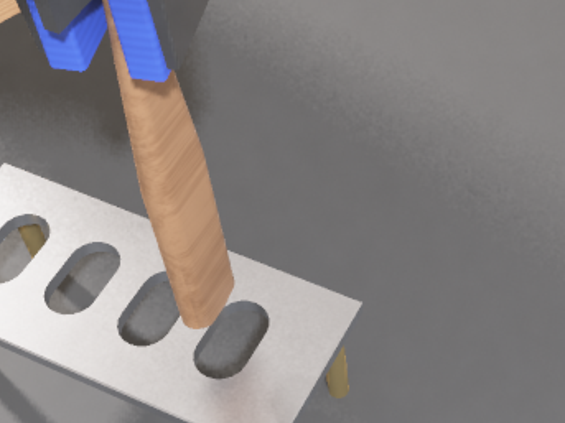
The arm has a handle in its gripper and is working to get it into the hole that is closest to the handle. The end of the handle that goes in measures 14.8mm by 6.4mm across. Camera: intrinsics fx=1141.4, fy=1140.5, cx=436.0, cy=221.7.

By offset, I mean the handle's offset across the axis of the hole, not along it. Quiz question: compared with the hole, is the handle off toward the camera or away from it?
Away from it

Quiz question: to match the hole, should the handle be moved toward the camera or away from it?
Toward it

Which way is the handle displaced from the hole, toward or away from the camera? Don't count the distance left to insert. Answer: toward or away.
away

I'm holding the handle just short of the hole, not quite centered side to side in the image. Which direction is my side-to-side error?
Leftward.

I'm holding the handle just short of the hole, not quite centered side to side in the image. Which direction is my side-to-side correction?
Rightward.

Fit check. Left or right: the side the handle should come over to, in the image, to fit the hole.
Right
